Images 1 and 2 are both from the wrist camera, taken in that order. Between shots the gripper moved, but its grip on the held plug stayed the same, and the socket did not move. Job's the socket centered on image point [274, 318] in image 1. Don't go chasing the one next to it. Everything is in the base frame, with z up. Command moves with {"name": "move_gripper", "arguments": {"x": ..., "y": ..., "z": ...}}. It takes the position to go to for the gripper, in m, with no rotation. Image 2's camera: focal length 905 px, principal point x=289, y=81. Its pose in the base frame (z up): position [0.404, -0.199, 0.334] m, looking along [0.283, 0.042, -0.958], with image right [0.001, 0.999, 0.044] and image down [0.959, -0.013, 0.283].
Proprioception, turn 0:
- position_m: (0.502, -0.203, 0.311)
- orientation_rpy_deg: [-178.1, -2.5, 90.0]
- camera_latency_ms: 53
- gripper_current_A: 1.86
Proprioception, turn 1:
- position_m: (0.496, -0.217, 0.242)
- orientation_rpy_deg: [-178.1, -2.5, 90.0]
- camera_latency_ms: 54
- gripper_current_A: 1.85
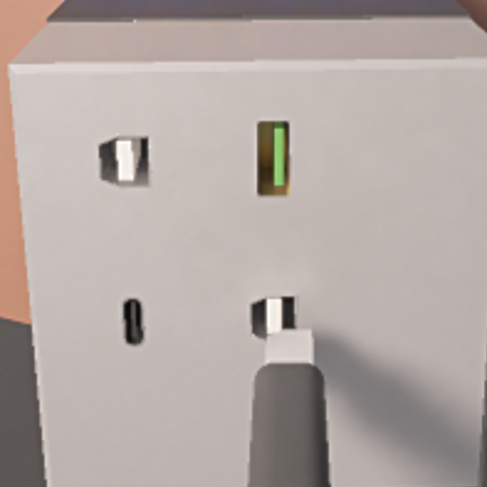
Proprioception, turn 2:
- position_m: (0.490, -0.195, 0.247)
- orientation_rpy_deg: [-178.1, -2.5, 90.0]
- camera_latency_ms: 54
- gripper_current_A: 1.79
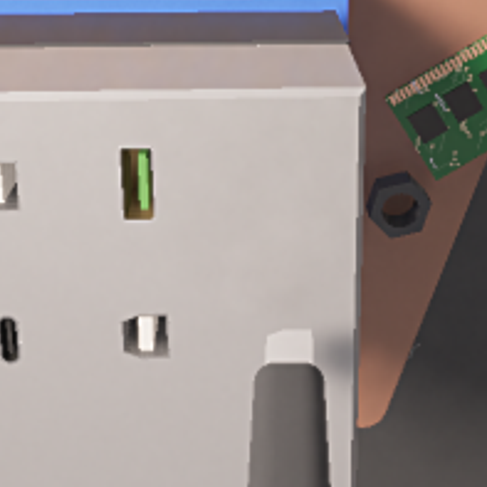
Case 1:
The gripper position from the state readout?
(0.490, -0.195, 0.247)
